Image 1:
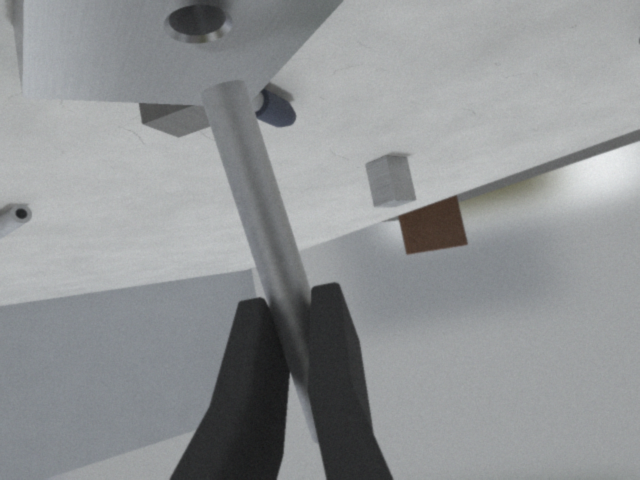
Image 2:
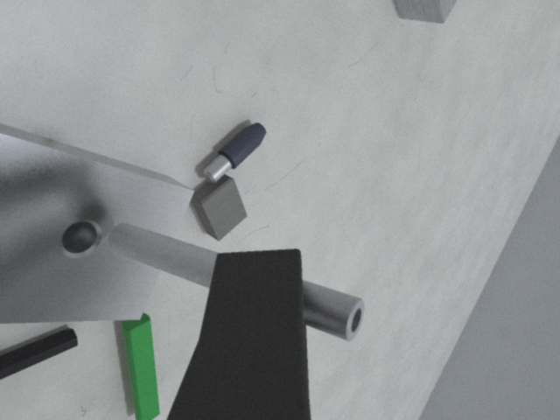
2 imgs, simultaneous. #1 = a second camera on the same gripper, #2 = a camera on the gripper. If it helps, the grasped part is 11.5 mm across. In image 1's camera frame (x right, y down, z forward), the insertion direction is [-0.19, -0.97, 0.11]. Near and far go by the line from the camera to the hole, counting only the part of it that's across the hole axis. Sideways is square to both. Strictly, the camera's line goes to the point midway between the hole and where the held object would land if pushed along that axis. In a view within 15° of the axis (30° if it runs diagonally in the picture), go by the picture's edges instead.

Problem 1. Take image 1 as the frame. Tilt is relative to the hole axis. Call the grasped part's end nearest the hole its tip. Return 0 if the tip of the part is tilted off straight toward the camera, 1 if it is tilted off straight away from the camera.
0
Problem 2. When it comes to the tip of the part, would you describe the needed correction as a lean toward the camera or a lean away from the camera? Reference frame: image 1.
Away
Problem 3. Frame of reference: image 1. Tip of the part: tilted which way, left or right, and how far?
7.8° to the left
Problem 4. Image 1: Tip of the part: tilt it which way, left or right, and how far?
7.8° to the right
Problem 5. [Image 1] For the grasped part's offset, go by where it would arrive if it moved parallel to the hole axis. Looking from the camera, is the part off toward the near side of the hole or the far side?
Far side
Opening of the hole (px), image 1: (198, 25)
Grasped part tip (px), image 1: (222, 88)
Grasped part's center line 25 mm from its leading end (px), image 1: (254, 186)
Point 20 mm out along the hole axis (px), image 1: (213, 108)
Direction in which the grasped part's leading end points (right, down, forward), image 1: [-0.30, -0.95, -0.09]
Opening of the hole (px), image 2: (81, 239)
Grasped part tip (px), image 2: (121, 238)
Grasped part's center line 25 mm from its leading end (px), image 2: (170, 255)
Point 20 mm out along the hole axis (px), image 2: (107, 263)
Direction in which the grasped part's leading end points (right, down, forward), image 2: [-0.84, -0.20, 0.50]
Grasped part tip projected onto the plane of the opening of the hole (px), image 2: (106, 225)
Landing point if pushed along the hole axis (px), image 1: (215, 45)
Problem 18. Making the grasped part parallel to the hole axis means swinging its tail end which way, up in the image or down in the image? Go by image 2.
Down
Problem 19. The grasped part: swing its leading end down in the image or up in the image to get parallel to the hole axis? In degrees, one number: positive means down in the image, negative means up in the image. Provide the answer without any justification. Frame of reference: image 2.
-13.2
